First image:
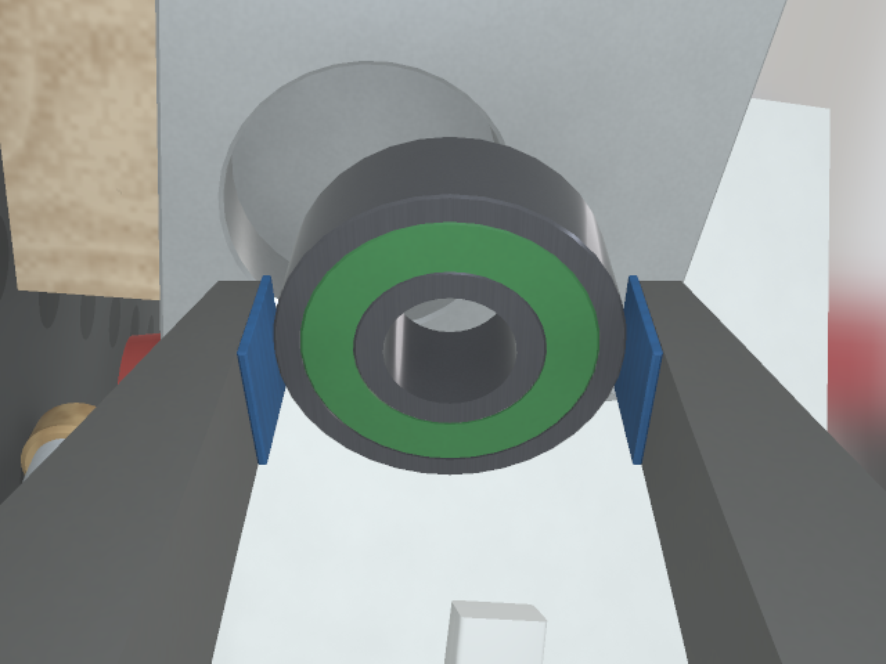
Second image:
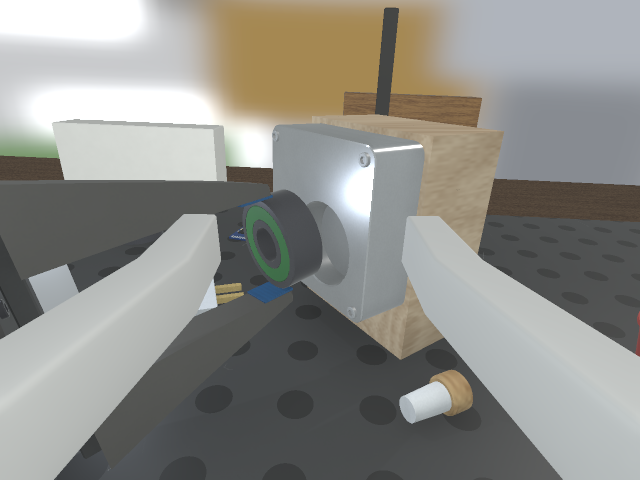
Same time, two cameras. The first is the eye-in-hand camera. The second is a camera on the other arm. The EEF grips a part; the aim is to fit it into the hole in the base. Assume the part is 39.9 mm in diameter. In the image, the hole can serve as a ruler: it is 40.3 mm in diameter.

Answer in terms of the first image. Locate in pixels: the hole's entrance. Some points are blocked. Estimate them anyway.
(371, 210)
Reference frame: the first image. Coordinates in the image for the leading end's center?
(449, 284)
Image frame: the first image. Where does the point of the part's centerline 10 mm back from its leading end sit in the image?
(449, 331)
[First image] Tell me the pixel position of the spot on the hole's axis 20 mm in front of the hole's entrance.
(380, 282)
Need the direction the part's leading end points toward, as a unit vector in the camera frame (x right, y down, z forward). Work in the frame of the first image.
[0.00, -0.59, 0.81]
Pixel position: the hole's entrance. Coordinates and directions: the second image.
(321, 244)
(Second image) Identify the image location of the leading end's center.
(293, 233)
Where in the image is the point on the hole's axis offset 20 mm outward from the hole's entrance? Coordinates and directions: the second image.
(285, 253)
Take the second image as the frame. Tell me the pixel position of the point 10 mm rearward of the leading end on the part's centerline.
(274, 241)
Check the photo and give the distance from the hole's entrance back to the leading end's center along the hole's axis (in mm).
16 mm
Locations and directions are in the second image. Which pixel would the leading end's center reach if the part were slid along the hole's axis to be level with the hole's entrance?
(324, 227)
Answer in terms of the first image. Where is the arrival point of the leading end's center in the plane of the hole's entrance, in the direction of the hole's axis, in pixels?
(434, 226)
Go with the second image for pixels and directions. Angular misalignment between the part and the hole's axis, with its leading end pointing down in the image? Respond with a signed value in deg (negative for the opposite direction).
-8
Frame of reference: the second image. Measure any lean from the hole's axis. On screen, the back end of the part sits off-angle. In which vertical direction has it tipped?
Down
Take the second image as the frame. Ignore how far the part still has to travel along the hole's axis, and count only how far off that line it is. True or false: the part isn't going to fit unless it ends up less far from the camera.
False
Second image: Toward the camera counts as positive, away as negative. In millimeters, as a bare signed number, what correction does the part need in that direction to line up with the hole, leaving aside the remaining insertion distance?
-6
